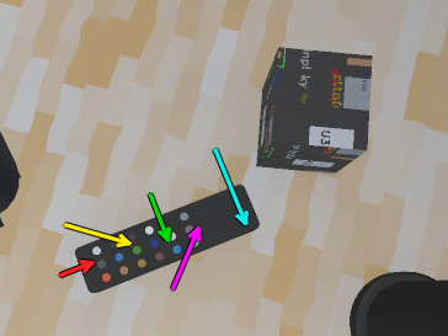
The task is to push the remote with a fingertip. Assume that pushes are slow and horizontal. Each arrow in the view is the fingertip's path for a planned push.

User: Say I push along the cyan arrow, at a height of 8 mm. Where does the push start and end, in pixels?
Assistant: From [215, 150] to [245, 223]

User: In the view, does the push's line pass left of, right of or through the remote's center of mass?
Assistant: Right of it

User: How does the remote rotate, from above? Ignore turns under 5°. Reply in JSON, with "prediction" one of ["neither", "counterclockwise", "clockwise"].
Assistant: {"prediction": "clockwise"}
